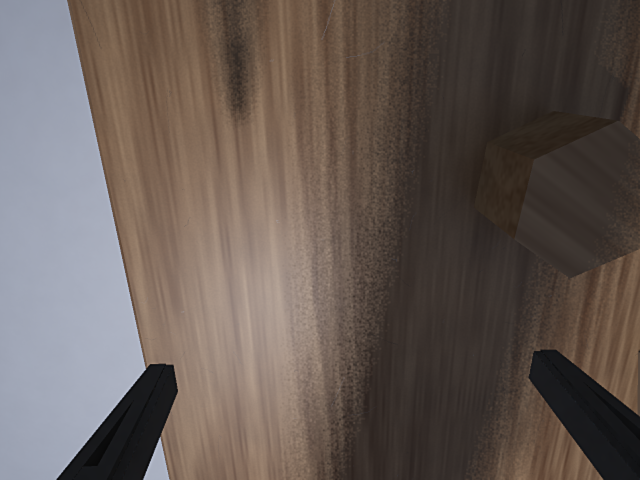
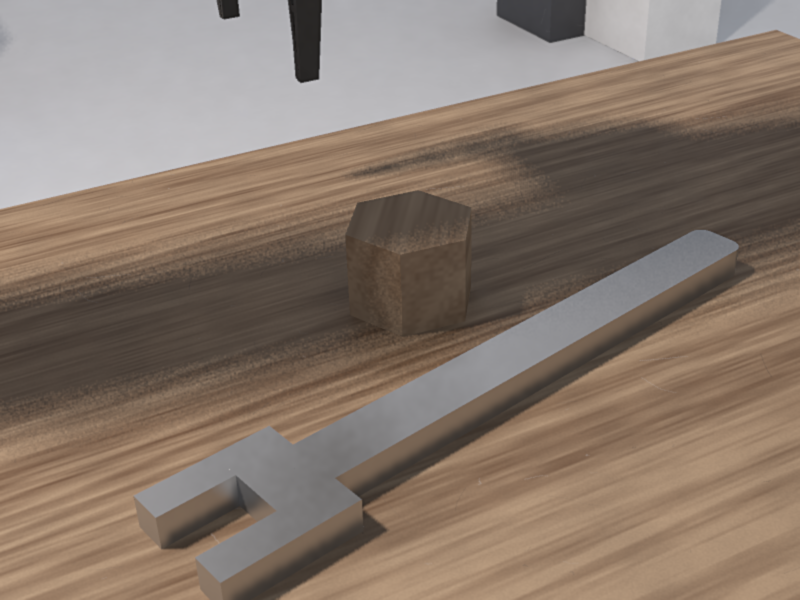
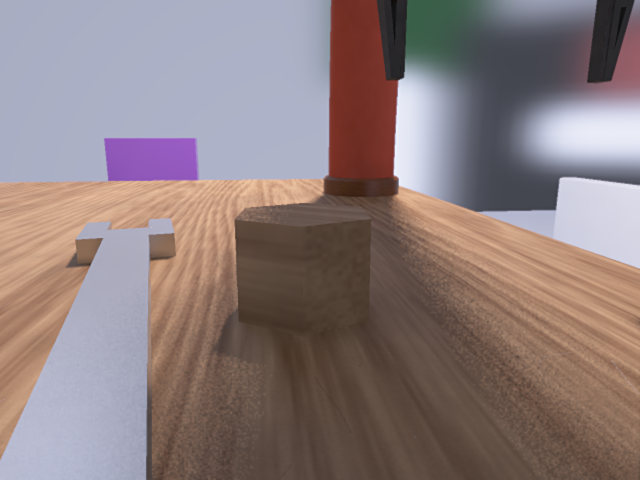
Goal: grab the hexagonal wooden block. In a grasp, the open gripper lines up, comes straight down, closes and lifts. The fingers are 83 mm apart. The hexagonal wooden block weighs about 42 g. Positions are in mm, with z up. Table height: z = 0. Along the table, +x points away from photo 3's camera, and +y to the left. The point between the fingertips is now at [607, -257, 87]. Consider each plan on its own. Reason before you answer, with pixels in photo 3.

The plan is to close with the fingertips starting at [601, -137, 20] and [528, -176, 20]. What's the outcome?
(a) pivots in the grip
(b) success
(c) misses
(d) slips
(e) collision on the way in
Open fingertips: [214, 242] and [298, 300]
Their height above the table: 20 mm
Way in: clear.
The fingers overlap it by 17 mm from their tips.
They meet a corner or a slope.
That's too steep for friction to hold.
Answer: d

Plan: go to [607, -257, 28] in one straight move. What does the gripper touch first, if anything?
Path of the gripper's tip: [499, 80] to [488, 222]
Height above the table: 87 mm to 28 mm
Nothing is in the way.
Answer: Nothing

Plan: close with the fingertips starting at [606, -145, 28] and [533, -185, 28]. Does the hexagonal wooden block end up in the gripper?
Open fingertips: [235, 222] and [328, 269]
Their height above the table: 28 mm
Way in: clear.
The fingers overlap it by 9 mm from their tips.
Width at the pads: 46 mm
Once gripped, the pads press on it head-on.
Weight: about 42 g
Center of mass: [303, 261], 13 mm horizontally from the middle of where it's gripped
The pads can hold that.
Answer: Yes.

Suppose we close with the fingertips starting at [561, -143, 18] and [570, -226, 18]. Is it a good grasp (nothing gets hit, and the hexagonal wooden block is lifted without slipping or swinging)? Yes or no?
Open fingertips: [207, 274] and [438, 266]
Their height above the table: 18 mm
Way in: clear.
The fingers overlap it by 19 mm from their tips.
Width at the pads: 46 mm
Once gripped, the pads press on it head-on.
Weight: about 42 g
Center of mass: [303, 261], 11 mm horizontally from the middle of where it's gripped
The pads can hold that.
Answer: Yes

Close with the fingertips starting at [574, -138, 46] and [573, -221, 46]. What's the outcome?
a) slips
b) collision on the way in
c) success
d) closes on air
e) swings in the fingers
Open fingertips: [198, 189] and [427, 189]
Their height above the table: 46 mm
Way in: clear.
Between the pads: nothing. They close 9 mm short of it.
Answer: d

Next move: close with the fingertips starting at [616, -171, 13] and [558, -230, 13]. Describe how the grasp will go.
Open fingertips: [295, 248] and [458, 288]
Their height above the table: 13 mm
Way in: clear.
The fingers overlap it by 24 mm from their tips.
They only catch its edge, so the first finger pushes it aside.
Answer: A finger catches its edge, and pushes it aside.

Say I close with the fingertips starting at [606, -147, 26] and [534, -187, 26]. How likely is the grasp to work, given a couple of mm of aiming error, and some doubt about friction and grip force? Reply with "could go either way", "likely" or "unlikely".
Open fingertips: [239, 225] and [334, 272]
Their height above the table: 26 mm
Way in: clear.
The fingers overlap it by 10 mm from their tips.
Width at the pads: 46 mm
Once gripped, the pads press on it head-on.
Weight: about 42 g
Center of mass: [303, 261], 11 mm horizontally from the middle of where it's gripped
The pads can hold that.
Answer: likely

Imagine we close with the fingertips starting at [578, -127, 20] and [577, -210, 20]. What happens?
Open fingertips: [174, 254] and [391, 255]
Their height above the table: 20 mm
Way in: clear.
The fingers overlap it by 17 mm from their tips.
Width at the pads: 46 mm
Once gripped, the pads press on it head-on.
Weight: about 42 g
Center of mass: [303, 261], 3 mm horizontally from the middle of where it's gripped
The pads can hold that.
Answer: It's held firmly, and lifts cleanly.
